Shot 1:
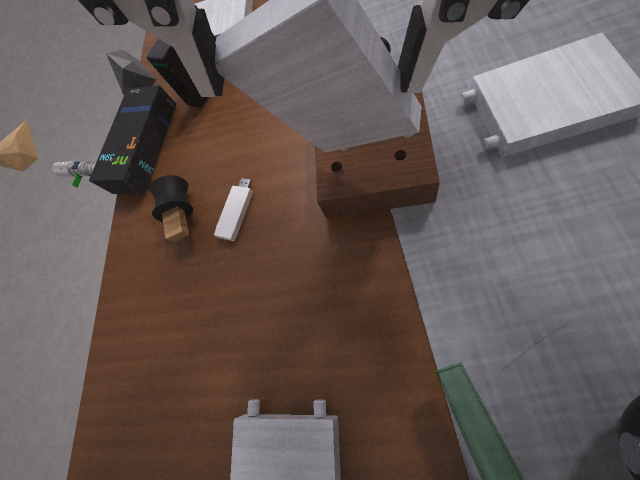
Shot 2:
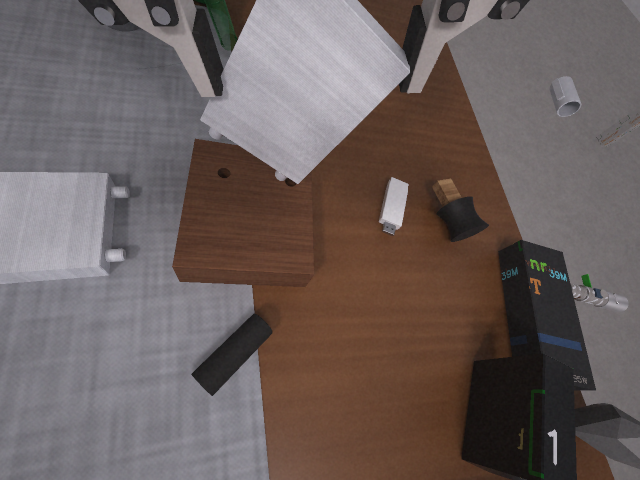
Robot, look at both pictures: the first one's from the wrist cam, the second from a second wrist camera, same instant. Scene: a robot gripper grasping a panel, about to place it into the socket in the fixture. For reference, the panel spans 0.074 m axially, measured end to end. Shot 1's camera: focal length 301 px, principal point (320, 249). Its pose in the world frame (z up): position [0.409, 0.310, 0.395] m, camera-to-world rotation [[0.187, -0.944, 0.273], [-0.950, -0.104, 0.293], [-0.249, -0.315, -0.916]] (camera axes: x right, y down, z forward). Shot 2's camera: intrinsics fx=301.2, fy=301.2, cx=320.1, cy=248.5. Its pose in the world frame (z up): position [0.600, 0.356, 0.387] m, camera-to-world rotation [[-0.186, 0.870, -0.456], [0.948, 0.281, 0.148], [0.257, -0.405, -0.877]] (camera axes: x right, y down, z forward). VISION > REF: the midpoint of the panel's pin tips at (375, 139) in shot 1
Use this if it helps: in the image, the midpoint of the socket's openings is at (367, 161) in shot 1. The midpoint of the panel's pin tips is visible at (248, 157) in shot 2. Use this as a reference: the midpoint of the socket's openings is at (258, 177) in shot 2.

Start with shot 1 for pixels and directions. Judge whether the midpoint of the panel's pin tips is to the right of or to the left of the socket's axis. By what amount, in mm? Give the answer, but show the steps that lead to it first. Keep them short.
Tip at (375, 139), socket at (367, 161)
Gap along the axis ≈ 15.3 mm
Pushed straight in, it lands at (377, 158)
Its miss has a component of 10.6 px to the right
Scale that way ≈ 1.92 px/mm
Offset = 10.6 / 1.92 = 5.5 mm
Answer: Right, 5.5 mm
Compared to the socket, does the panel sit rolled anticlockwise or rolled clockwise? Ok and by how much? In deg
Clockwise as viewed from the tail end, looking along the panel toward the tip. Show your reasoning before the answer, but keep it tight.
Across its tip, its midline runs from (341, 147) to (416, 130)
Matched to the socket, that would run from (341, 155) to (415, 120)
So it's rolled about 14° clockwise
Answer: Clockwise, 14 degrees
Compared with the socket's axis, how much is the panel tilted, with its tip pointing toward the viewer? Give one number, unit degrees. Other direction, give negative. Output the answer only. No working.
-3
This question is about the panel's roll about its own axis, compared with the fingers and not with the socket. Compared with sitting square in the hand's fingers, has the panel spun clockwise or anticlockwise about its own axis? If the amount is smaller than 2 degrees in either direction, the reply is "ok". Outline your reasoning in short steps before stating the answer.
Across its tip, its midline runs from (341, 147) to (416, 130)
Square in the fingers, that would run from (341, 154) to (415, 122)
So it's rolled about 12° clockwise
Answer: Clockwise
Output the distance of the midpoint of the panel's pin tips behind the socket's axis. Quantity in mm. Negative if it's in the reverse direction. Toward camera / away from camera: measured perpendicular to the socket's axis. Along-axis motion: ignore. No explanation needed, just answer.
+0.4
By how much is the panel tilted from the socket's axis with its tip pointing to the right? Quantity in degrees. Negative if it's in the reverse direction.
+23
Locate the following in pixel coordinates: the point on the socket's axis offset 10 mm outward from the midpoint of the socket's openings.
(365, 149)
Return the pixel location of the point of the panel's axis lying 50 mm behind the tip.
(311, 73)
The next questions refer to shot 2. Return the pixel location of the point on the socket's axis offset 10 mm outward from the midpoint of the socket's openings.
(259, 164)
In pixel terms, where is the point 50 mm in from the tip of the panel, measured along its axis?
(310, 71)
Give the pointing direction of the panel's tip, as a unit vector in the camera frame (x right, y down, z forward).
[-0.60, 0.40, 0.69]
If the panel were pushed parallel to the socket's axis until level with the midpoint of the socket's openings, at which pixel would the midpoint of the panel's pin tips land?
(247, 176)
